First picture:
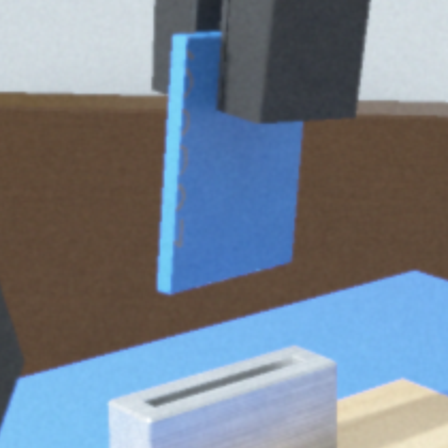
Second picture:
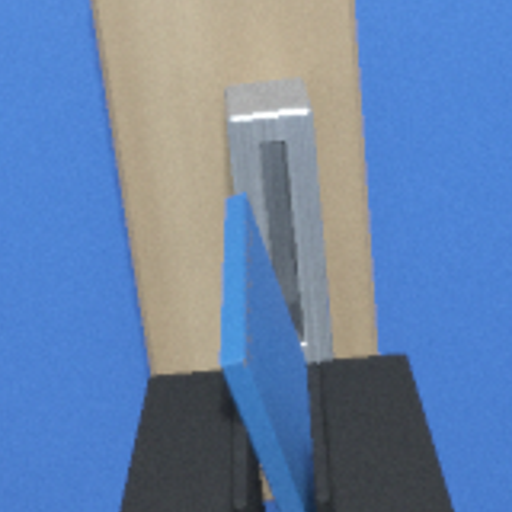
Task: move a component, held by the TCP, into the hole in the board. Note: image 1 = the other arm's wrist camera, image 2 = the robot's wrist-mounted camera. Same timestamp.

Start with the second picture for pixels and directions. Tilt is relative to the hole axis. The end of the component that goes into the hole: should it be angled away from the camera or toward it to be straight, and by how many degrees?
Away from the camera, 5°
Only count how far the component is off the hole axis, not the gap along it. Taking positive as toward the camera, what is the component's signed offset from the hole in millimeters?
+0.9 mm
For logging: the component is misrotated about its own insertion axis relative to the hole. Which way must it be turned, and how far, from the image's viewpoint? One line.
clockwise 12 degrees
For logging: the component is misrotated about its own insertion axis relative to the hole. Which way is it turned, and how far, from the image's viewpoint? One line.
counterclockwise 12 degrees
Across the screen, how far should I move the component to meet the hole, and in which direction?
1.9 mm to the right
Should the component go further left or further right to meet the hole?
right
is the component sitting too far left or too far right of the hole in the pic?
too far left
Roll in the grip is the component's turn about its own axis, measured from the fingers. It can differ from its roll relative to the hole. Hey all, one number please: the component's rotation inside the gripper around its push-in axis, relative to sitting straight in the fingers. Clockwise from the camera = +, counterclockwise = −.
-12°
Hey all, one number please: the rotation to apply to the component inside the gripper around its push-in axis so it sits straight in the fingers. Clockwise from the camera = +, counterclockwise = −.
12°
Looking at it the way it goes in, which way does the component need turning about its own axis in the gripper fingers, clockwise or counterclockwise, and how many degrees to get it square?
12° clockwise
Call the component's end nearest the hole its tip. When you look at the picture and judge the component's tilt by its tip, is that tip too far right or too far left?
The tip is too far right.
